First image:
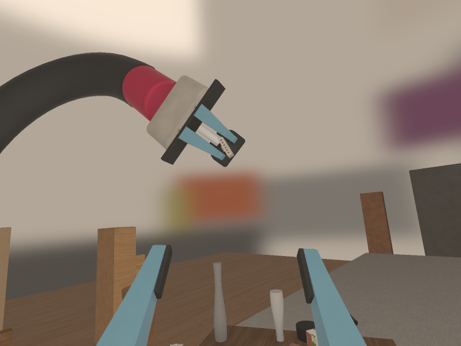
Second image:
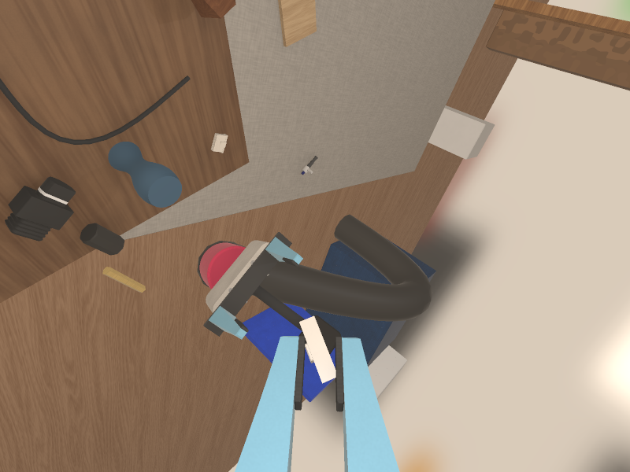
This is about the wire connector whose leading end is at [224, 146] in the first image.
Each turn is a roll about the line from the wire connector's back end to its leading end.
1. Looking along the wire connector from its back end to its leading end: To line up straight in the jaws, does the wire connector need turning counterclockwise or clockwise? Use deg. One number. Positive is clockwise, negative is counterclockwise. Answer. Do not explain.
23
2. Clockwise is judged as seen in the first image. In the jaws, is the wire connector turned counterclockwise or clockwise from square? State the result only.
Clockwise
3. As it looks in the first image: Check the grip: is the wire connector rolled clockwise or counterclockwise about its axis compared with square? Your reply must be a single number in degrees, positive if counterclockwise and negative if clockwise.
-23
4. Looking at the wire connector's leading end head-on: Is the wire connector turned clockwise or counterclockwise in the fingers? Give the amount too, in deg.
Clockwise, 23°
